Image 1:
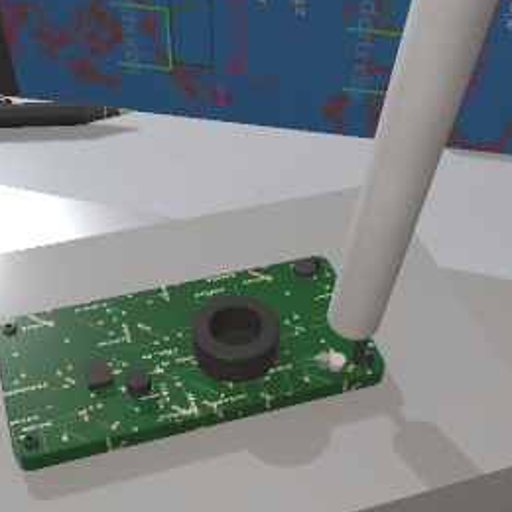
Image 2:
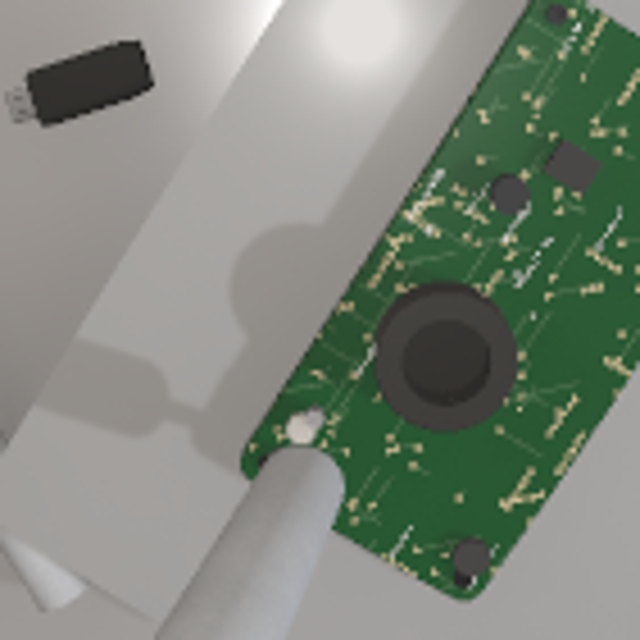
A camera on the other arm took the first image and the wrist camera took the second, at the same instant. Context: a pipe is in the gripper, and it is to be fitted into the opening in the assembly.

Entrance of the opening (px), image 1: [235, 325]
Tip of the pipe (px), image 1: [353, 318]
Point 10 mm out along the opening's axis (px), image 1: [235, 302]
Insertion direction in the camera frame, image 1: [-0.04, 0.61, 0.79]
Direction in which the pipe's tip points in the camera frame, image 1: [-0.13, 0.54, 0.83]
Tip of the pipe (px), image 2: [301, 486]
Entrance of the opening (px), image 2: [446, 363]
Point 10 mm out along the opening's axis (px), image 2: [449, 376]
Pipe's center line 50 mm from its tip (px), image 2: [250, 584]
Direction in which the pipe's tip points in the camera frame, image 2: [0.12, -0.01, 0.99]
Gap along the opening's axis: 3 mm
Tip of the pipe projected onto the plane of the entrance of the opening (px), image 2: [302, 481]
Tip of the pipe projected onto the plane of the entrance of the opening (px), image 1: [352, 325]

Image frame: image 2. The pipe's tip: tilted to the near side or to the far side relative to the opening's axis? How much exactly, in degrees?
Far side, 1°

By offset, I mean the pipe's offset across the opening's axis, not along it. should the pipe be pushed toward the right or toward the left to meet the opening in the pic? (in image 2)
toward the right

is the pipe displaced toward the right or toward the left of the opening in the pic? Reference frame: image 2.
toward the left

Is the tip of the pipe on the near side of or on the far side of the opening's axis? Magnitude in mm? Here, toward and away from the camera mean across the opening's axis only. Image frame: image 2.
Far side, 23 mm

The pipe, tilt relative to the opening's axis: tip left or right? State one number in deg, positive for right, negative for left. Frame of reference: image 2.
+7

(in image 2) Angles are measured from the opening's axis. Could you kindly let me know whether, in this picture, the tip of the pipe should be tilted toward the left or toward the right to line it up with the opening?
The tip should be tilted toward the left.

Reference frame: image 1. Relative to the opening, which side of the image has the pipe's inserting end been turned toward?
Left

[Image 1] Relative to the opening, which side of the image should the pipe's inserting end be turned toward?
Right
